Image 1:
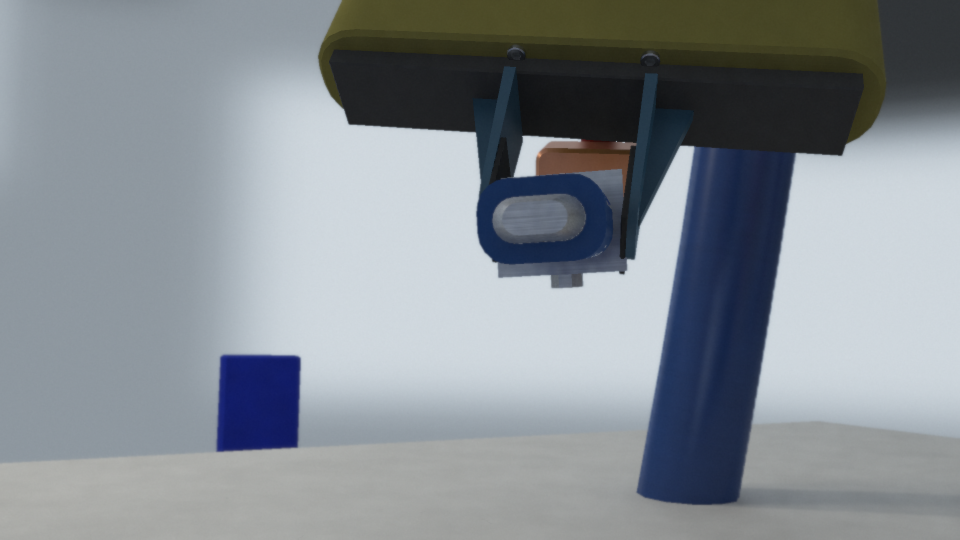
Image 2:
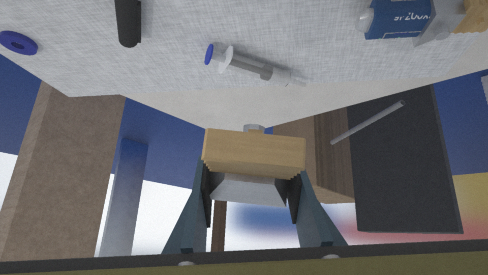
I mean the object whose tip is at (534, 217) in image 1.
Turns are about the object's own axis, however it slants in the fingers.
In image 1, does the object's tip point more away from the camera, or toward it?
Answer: Toward

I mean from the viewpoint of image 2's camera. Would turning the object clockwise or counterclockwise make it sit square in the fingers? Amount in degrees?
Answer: Counterclockwise, 8 deg

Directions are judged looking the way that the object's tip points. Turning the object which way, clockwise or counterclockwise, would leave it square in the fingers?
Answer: Counterclockwise
